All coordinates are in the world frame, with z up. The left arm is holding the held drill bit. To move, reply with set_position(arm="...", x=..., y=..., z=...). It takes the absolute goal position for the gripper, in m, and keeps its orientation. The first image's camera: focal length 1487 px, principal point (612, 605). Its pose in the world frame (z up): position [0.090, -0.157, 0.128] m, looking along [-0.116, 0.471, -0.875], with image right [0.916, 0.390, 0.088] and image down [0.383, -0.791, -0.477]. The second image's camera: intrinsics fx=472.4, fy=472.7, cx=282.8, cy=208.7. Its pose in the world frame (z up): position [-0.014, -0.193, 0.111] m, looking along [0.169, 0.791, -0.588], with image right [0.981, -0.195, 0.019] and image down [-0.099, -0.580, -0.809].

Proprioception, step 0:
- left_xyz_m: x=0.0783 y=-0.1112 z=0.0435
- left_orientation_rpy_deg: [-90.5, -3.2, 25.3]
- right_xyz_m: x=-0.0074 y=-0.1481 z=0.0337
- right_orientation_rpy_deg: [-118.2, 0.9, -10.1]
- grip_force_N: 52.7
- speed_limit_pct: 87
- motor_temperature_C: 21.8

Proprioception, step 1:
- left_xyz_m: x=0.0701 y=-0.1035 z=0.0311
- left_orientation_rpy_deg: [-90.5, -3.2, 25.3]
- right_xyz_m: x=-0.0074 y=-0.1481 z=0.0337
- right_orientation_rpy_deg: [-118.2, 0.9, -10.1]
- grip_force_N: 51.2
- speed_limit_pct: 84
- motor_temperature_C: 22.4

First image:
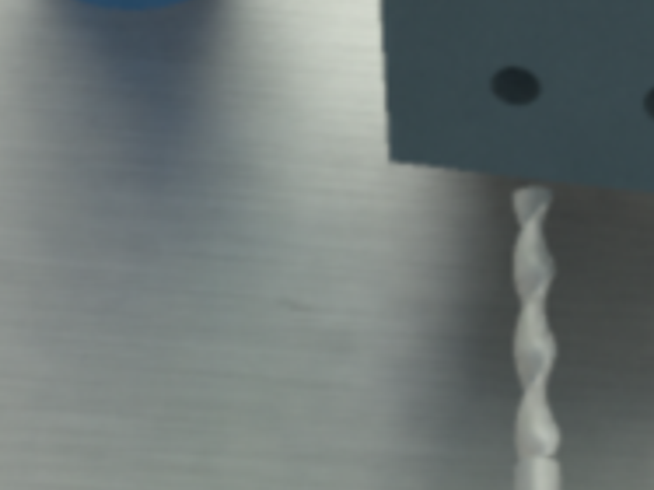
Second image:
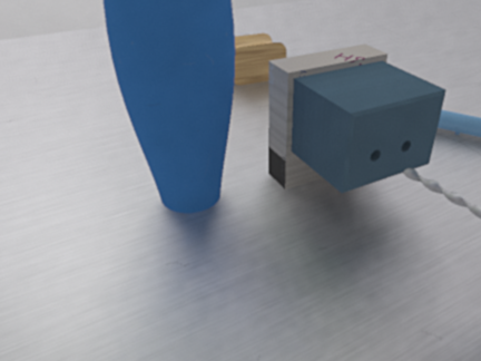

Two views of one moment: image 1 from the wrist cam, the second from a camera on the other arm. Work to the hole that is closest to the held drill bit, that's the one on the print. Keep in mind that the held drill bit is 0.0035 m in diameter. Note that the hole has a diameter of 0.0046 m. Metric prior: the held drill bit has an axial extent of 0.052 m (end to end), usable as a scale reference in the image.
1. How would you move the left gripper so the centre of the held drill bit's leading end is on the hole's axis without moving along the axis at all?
set_position(arm="left", x=0.0675, y=-0.1044, z=0.0313)
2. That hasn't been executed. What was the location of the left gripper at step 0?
x=0.0783 y=-0.1112 z=0.0435
